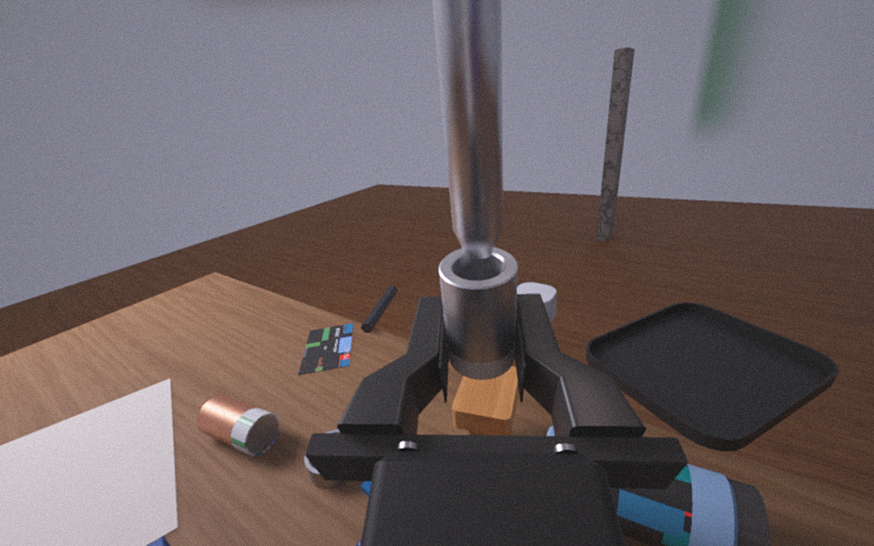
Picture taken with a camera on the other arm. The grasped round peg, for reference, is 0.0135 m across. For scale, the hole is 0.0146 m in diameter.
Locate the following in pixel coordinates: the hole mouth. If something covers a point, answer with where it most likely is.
(477, 264)
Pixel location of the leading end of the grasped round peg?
(479, 252)
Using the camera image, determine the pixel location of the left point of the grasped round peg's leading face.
(465, 252)
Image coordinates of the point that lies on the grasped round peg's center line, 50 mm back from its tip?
(468, 42)
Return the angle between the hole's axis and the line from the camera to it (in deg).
57°
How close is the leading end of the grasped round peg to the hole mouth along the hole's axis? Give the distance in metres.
0.0032 m
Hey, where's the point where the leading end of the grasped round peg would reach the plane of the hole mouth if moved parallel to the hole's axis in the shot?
(479, 261)
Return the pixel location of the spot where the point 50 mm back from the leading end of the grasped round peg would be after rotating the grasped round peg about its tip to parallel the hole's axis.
(471, 41)
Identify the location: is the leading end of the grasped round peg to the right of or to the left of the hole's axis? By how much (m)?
right, 0.0005 m
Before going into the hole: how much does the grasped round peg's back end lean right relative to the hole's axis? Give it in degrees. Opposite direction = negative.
-1
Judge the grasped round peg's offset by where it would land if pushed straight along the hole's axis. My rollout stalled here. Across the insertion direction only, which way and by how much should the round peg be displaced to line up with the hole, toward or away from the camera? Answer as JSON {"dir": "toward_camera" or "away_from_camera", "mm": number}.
{"dir": "toward_camera", "mm": 1.7}
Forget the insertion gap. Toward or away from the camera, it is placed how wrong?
Too far away from the camera
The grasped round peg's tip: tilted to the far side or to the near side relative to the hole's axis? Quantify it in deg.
near side, 1°
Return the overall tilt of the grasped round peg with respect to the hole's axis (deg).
2°
